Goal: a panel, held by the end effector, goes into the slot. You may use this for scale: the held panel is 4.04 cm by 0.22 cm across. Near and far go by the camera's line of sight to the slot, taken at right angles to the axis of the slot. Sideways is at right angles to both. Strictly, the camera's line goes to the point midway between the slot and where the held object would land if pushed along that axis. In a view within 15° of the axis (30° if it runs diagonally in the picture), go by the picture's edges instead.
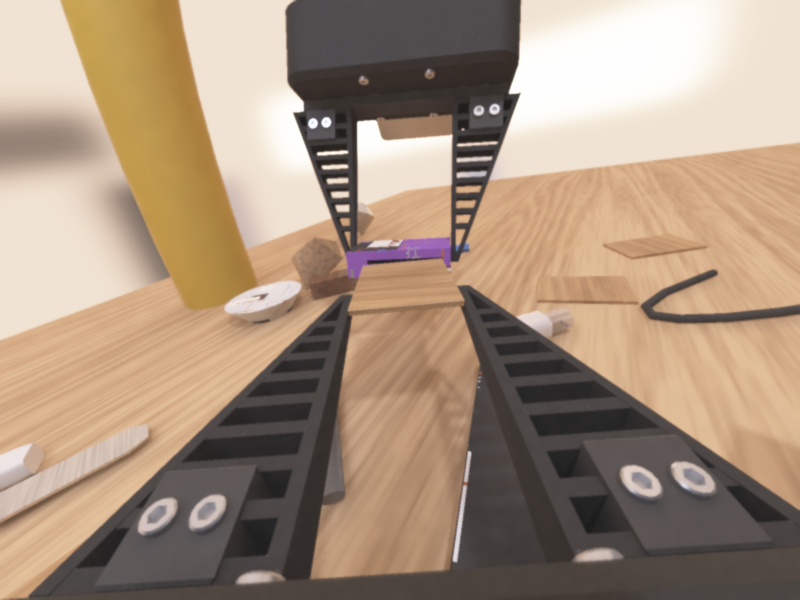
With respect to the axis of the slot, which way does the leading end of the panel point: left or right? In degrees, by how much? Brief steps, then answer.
Leading end at (402, 264)
50 mm back along its center line: (405, 301)
If it were straight, that would be at (384, 297)
The difference has a component of 20.6 px right
At about 2.75 px/mm, that's 20.6 / 2.75 = 7.5 mm
Its back end leans asin(7.5 / 50) = 9° that way, so its leading end points left
Final answer: 9° left
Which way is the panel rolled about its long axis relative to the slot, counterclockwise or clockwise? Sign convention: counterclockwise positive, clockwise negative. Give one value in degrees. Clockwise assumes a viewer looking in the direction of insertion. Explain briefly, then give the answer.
Across its leading end, its midline runs from (363, 267) to (441, 260)
Matched to the slot, that would run from (363, 267) to (441, 261)
So it's rolled about 1° counterclockwise
Final answer: 1
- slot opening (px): (404, 261)
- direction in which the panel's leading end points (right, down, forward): [-0.01, -0.37, 0.93]
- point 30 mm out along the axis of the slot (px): (395, 276)
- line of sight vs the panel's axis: 16°
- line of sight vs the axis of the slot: 15°
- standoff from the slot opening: 6.8 mm
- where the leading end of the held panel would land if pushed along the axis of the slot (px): (404, 261)
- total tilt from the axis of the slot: 9°
